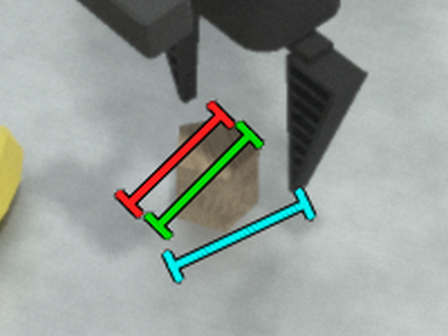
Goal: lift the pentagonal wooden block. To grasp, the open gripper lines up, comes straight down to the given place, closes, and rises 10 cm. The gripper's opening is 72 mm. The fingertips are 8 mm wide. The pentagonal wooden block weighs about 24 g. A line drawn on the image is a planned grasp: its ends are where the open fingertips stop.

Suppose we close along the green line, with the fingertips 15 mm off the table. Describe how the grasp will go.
It's held firmly, and lifts cleanly.
